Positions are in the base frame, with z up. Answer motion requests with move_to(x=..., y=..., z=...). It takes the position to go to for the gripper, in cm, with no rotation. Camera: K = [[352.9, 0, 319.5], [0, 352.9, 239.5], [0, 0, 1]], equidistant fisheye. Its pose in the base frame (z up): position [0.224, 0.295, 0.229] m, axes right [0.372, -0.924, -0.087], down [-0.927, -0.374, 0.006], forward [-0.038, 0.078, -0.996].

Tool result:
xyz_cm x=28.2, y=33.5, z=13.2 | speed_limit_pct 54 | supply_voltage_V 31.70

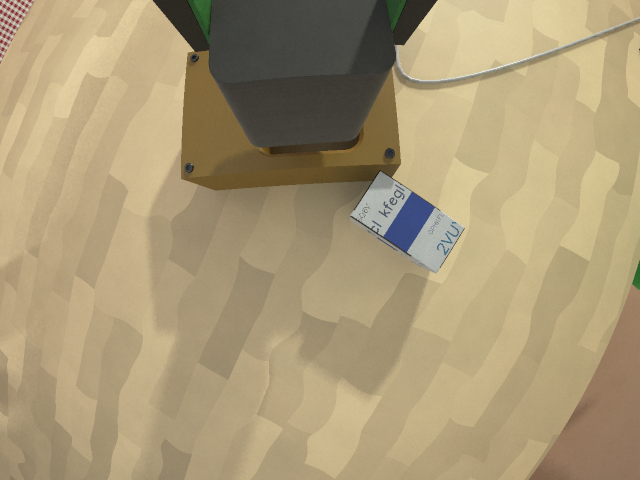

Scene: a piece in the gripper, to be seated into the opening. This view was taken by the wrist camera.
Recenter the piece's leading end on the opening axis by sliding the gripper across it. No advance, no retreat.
move_to(x=28.5, y=33.6, z=13.2)
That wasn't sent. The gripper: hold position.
move_to(x=28.2, y=33.5, z=13.2)
